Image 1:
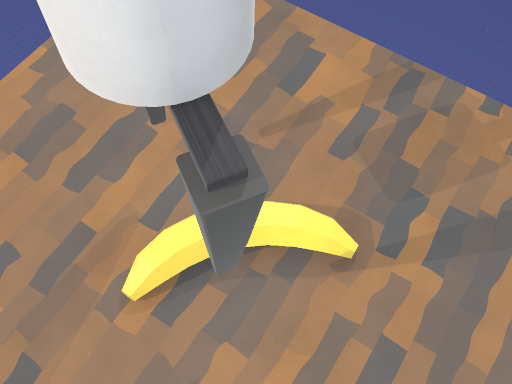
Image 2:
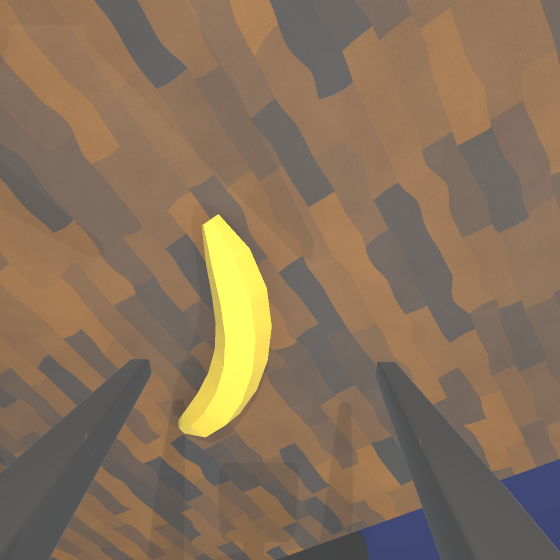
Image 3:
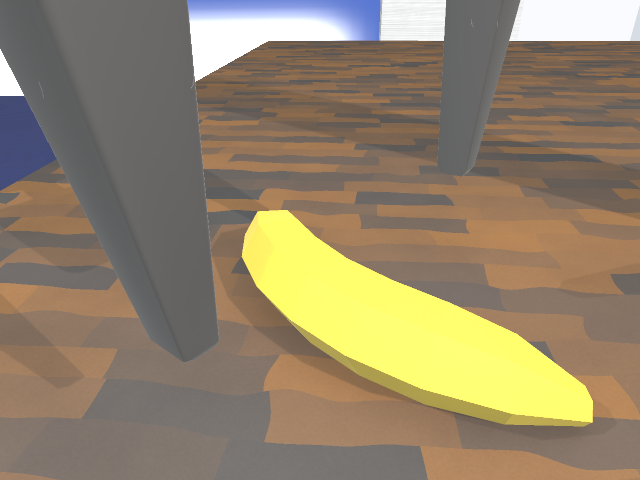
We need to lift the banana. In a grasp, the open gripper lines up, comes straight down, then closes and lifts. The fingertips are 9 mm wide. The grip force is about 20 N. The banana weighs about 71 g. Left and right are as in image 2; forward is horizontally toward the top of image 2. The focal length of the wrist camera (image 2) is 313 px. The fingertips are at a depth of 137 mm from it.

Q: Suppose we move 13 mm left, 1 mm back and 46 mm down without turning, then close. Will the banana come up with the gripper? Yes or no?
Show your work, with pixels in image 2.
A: Open fingertips: [159, 317] and [331, 318]
Their height above the table: 7 mm
Way in: clear.
The fingers overlap it by 20 mm from their tips.
Width at the pads: 31 mm
Once gripped, the pads press on it head-on.
Weight: about 71 g
Center of mass: [229, 352], 21 mm horizontally from the middle of where it's gripped
The pads can hold that.
Answer: Yes

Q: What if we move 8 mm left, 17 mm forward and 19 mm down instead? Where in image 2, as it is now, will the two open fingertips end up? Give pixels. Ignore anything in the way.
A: [142, 310] and [351, 312]

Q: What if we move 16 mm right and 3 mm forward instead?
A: [184, 360] and [413, 363]

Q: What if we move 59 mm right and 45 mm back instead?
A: [283, 442] and [487, 445]

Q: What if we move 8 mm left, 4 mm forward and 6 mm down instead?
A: [136, 350] and [355, 353]
